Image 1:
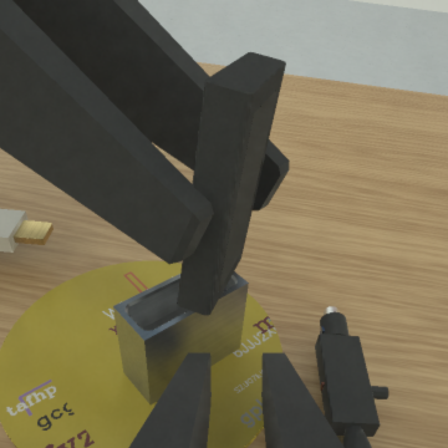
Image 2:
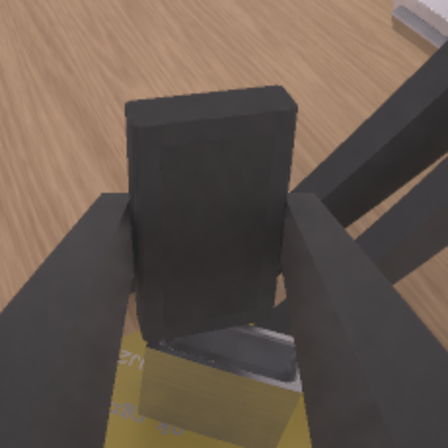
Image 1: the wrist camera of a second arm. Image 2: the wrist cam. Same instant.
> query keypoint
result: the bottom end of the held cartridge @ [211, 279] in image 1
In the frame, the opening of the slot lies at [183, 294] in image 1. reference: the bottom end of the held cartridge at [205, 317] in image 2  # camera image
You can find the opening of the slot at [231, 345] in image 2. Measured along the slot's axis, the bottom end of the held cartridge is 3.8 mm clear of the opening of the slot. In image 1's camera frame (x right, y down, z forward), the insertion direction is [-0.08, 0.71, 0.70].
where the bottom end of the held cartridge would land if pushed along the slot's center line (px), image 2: [202, 327]
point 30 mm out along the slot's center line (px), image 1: [183, 208]
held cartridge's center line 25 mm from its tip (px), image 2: [207, 239]
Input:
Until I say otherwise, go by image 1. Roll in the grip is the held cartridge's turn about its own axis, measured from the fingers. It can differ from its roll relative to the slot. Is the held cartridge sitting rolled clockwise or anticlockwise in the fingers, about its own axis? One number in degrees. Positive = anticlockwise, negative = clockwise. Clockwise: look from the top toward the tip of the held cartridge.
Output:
15
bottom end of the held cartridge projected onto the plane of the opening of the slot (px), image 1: [211, 288]
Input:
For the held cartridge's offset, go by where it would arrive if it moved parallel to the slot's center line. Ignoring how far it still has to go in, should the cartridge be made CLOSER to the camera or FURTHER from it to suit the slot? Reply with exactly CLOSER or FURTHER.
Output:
CLOSER
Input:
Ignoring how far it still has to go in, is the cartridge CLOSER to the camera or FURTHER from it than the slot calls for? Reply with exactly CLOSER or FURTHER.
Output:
FURTHER
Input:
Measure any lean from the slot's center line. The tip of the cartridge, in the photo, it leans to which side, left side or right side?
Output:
left
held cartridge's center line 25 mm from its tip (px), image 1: [225, 205]
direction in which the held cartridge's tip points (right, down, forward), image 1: [-0.18, 0.74, 0.64]
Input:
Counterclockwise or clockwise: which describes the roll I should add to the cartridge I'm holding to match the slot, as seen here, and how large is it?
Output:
Clockwise, 31°.
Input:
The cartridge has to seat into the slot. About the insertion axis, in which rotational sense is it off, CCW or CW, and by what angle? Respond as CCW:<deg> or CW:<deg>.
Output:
CCW:31
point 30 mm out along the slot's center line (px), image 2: [254, 259]
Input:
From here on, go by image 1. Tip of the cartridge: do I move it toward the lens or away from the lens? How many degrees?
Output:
Away from the lens, 4°
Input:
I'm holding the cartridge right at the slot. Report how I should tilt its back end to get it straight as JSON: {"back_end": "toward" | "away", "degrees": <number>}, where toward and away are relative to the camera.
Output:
{"back_end": "toward", "degrees": 4}
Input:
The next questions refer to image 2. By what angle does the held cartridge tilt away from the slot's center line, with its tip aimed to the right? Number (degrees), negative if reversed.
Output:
7
